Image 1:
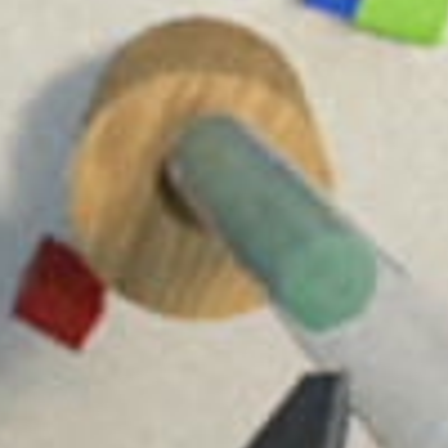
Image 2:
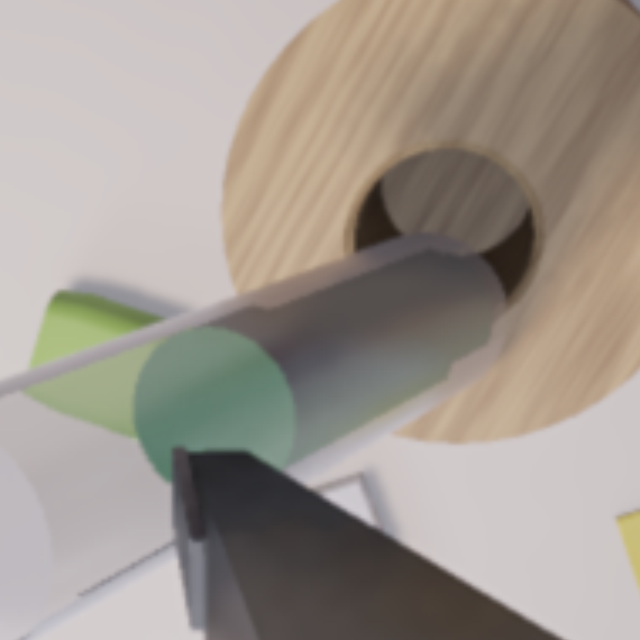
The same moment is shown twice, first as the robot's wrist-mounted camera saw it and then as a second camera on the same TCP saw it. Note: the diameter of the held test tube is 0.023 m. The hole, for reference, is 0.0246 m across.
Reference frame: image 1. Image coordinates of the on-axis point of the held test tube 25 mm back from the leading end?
(246, 191)

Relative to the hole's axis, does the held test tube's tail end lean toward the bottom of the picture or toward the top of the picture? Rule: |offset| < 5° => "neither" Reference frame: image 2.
neither

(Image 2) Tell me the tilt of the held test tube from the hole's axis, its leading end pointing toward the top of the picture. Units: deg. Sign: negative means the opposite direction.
-1

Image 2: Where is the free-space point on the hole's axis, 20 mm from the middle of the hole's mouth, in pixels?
(435, 265)

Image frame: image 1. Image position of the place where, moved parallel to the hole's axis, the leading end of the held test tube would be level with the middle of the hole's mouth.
(211, 147)

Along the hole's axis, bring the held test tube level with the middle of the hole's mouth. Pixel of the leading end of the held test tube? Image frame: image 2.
(428, 311)

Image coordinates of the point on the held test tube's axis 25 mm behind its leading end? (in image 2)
(362, 346)

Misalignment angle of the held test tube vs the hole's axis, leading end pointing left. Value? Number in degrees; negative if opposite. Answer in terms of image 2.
-16

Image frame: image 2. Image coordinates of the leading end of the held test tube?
(427, 315)

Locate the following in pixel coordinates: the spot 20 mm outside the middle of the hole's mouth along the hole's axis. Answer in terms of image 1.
(209, 219)

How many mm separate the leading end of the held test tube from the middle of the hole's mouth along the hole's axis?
Unclear at this size: probably 0 to 28 mm. A closer look would settle it.

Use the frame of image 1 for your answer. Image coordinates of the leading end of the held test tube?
(211, 151)

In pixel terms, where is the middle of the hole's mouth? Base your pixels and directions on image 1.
(208, 186)

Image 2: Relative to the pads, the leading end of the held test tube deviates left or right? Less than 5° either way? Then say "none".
Right

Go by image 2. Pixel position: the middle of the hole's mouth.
(442, 239)

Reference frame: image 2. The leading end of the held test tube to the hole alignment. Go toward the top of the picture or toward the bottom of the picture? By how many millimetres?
Up, 10 mm

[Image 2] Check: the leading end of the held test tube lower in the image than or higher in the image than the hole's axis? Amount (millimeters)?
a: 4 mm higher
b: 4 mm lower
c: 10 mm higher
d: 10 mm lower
d
